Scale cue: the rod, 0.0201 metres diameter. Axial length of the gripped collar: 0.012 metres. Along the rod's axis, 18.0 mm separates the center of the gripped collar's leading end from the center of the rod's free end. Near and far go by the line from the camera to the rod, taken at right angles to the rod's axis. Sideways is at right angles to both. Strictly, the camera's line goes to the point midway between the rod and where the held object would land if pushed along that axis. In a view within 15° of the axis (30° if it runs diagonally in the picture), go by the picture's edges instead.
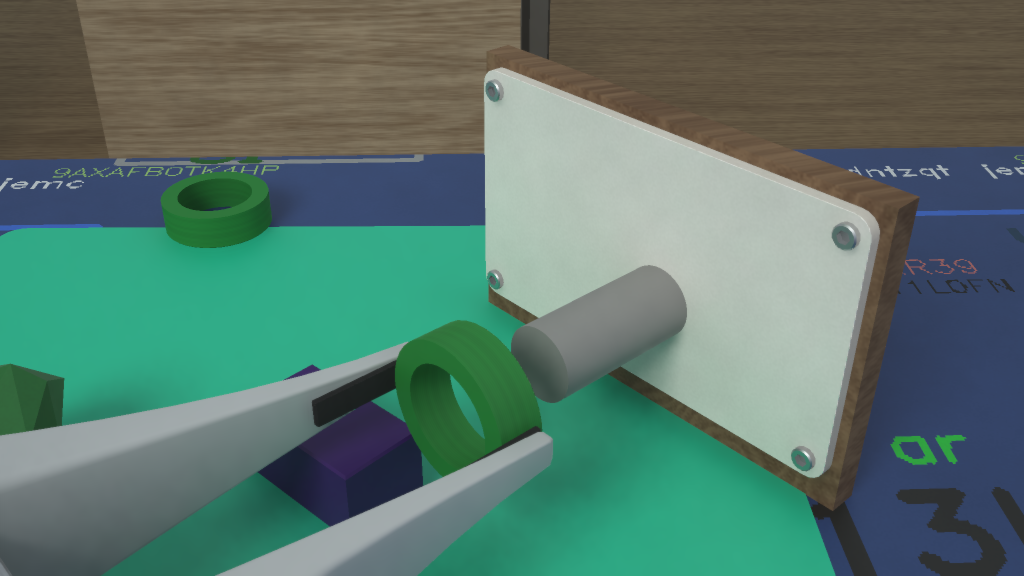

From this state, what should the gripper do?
It's lined up and straight, so slide it straight on.
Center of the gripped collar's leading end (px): (486, 396)
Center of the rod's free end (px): (538, 364)
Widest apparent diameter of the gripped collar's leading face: 165 px
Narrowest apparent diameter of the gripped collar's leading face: 86 px
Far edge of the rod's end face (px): (518, 375)
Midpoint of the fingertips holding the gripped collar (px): (479, 397)
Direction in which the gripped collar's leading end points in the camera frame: [0.74, -0.35, 0.58]
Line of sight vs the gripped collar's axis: 59 degrees
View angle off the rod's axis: 56 degrees
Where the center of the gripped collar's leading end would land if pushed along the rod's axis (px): (543, 365)
